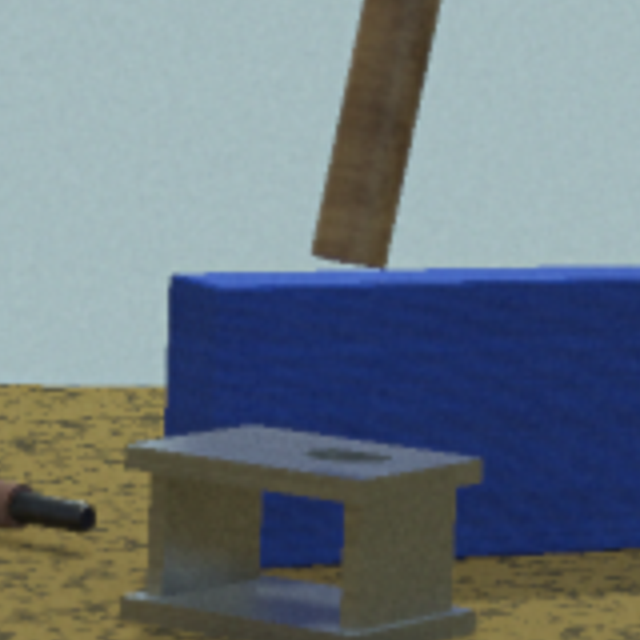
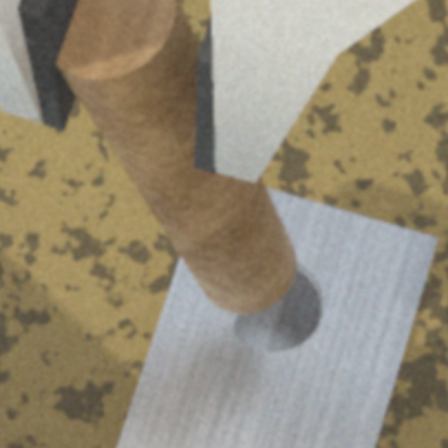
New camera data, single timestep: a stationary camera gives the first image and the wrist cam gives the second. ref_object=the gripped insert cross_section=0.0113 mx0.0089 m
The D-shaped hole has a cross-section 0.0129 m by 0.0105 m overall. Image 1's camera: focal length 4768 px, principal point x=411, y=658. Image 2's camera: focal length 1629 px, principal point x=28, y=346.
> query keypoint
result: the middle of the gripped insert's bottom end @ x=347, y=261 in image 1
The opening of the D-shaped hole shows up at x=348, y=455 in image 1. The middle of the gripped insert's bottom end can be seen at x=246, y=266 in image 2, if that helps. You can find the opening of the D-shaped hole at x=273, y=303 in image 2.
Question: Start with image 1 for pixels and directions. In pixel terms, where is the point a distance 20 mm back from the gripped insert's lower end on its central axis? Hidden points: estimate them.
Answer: x=375, y=128
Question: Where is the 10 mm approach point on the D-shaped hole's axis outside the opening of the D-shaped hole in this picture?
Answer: x=351, y=387
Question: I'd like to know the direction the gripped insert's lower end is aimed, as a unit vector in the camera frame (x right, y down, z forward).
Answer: [-0.20, 0.98, -0.01]
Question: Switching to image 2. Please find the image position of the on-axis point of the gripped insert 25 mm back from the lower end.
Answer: x=197, y=177
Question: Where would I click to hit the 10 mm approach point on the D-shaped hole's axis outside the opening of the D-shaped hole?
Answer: x=277, y=283
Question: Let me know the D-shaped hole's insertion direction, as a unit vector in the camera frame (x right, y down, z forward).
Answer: [0.09, 0.22, 0.97]
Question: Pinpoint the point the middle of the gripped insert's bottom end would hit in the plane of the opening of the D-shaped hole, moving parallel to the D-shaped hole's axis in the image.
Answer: x=237, y=324
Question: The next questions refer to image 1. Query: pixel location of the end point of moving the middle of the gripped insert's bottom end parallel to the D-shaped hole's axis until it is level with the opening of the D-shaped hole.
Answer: x=340, y=449
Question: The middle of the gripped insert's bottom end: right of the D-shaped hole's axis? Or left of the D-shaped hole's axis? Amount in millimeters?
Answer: 1.3 mm left
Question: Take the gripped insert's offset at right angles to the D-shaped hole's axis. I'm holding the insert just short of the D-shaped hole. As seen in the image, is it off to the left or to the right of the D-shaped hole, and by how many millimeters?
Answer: To the left, 1.3 mm
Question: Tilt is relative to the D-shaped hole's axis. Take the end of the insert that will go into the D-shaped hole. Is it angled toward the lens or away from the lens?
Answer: Toward the lens
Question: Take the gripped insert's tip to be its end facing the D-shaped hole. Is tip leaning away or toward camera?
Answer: toward
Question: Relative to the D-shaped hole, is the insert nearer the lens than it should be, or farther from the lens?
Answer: Farther
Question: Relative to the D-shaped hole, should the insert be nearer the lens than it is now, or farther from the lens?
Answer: Nearer
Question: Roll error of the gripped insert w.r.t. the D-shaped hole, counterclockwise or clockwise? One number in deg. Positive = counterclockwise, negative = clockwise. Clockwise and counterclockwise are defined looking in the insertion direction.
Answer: 1
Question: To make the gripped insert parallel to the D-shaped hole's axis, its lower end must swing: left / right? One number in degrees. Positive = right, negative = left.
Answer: 9
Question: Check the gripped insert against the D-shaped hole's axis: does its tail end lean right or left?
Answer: right
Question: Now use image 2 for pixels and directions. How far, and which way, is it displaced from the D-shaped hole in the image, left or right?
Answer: 4.6 mm left
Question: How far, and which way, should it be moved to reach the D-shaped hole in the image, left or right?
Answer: 4.6 mm right
